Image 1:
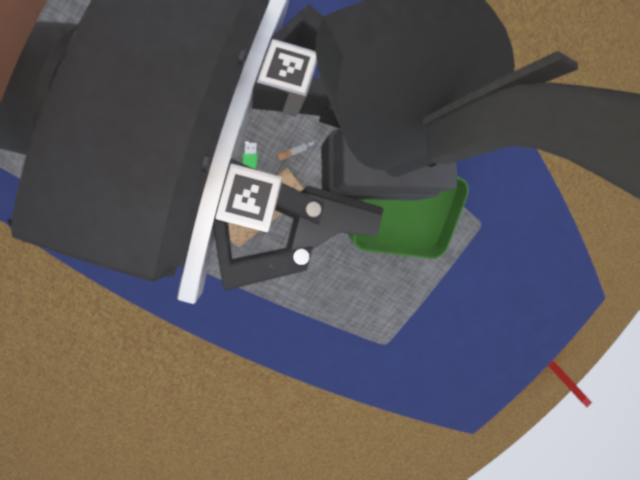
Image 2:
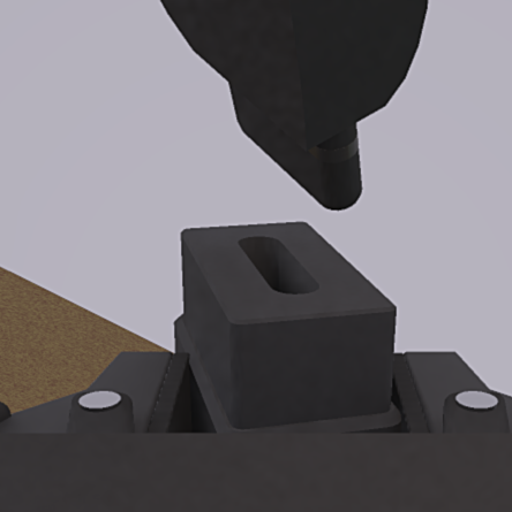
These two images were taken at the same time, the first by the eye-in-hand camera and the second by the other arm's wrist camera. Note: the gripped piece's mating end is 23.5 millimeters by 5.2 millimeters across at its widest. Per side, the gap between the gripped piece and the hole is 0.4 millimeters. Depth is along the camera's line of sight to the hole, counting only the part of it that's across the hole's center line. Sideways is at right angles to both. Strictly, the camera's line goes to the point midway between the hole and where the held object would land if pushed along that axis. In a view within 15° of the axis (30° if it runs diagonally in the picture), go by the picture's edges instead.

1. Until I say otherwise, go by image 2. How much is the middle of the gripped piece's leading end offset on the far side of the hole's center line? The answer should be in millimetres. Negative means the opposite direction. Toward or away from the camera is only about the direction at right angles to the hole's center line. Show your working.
Image 2: leading end at (297, 158), hole at (275, 262)
Image 1: leading end at (425, 157), hole at (403, 155)
Let g be the gap along the axis, d the offset away from image 2's camera, and s the offset to the right in image 2
s ≈ 2.6 mm
In image 2 it looks 12.9 mm out along the axis: 0.95 g + 0.31 d = 12.9
In image 1 it looks 3.0 mm across the axis (down is positive): 0.68 d + 0.73 s = 3.0
Solving: g = 13.1 mm, d = 1.6 mm
Answer: 1.6

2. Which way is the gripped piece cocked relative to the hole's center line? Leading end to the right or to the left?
right

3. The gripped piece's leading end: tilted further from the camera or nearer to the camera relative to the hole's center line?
further

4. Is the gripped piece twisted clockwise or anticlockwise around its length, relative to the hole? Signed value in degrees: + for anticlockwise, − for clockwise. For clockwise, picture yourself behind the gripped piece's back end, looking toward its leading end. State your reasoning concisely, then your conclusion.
Across its leading end, its midline runs from (281, 167) to (313, 149)
Matched to the hole, that would run from (278, 164) to (316, 152)
So it's rolled about 17° anticlockwise
Answer: 17

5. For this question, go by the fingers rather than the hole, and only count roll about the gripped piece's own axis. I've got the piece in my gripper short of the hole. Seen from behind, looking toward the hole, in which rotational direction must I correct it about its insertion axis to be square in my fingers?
Clockwise
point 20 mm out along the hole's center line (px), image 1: (433, 140)
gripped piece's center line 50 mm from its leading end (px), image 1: (406, 13)
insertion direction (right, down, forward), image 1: [-0.16, -0.03, 0.99]
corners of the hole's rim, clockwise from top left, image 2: (234, 238), (275, 235), (325, 291), (276, 295)
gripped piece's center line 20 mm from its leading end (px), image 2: (274, 16)
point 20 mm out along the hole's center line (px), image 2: (276, 102)
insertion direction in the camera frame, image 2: [-0.01, 0.92, 0.40]
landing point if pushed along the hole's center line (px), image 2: (295, 258)
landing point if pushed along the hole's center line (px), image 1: (406, 165)
